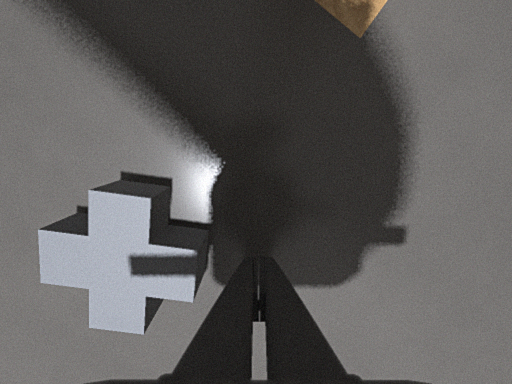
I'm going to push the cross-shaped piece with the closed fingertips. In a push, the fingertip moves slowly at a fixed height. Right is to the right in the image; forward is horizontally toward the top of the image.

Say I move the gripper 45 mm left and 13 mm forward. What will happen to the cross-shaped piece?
It slides, and turns counterclockwise by about 10° (seen from above).

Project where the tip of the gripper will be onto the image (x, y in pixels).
(171, 245)
